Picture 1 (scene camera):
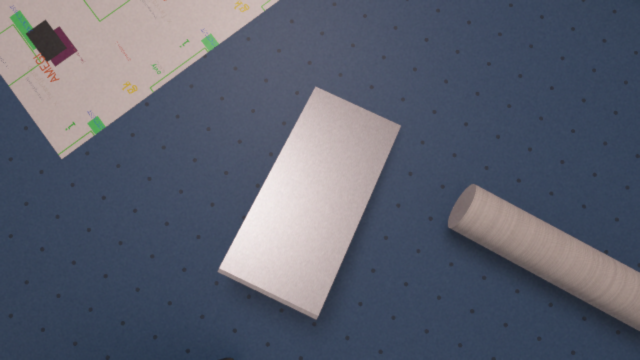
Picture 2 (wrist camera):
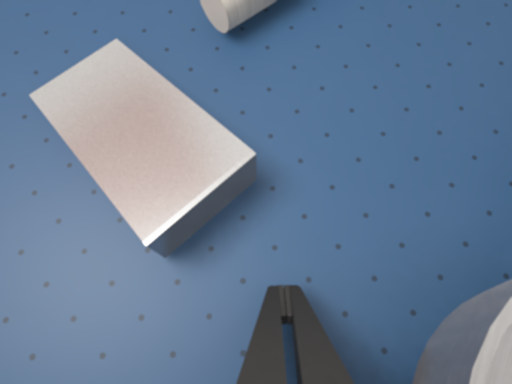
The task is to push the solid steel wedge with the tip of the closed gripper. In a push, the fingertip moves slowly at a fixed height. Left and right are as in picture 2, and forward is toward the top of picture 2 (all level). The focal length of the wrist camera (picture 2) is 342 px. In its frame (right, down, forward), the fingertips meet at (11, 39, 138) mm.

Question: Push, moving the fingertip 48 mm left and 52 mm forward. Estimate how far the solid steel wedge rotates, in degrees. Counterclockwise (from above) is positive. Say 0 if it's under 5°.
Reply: 0

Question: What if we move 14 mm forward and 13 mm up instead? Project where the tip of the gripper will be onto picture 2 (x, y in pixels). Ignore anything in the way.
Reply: (284, 248)
